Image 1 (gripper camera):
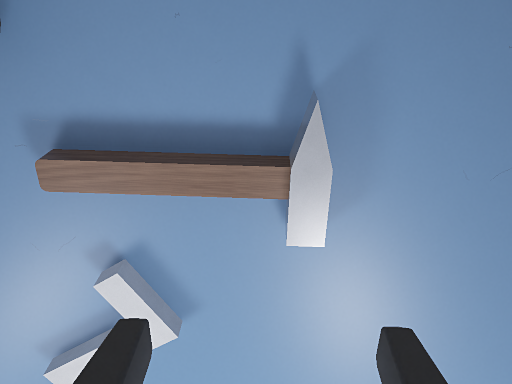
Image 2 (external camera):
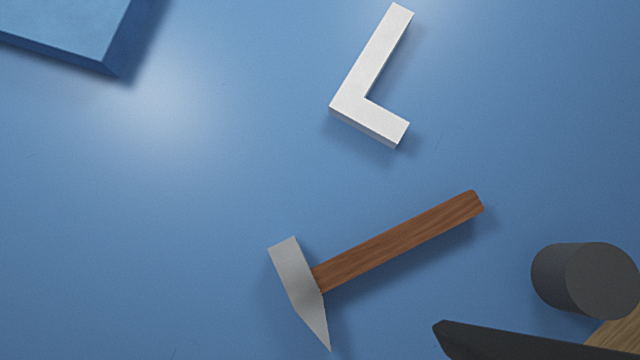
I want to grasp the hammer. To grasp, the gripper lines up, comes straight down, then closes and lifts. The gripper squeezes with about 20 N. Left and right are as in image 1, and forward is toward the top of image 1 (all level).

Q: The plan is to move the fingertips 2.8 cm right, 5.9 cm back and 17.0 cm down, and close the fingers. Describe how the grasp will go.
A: It's held firmly, and lifts cleanly.

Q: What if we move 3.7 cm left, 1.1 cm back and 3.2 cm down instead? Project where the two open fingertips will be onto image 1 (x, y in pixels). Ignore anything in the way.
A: [69, 282] and [236, 287]

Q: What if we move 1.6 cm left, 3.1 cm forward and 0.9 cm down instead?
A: [76, 206] and [315, 212]

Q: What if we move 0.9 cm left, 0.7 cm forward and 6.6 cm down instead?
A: [172, 189] and [317, 193]

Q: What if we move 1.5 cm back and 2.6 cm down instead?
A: [178, 308] and [352, 314]
